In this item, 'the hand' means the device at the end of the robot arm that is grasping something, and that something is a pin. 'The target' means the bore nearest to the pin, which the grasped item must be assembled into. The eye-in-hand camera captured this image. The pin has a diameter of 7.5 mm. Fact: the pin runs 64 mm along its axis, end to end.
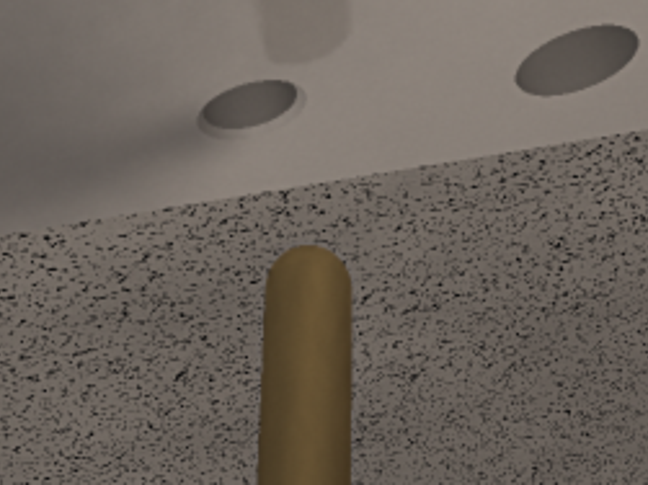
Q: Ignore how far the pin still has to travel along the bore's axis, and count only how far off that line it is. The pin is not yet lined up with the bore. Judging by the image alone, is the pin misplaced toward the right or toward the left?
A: Toward the right
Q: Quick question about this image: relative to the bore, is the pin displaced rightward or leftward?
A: It's displaced rightward.
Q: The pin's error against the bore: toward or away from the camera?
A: Toward
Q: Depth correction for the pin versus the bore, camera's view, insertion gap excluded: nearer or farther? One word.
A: farther
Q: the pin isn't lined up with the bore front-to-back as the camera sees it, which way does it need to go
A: back, away from the camera
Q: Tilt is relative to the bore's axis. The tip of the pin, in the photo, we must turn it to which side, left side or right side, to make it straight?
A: left
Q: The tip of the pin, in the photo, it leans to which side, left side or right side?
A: right
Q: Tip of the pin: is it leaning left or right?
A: Right.
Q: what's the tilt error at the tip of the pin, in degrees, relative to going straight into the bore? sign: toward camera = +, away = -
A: -7°
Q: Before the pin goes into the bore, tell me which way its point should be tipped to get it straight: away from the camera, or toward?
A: Toward
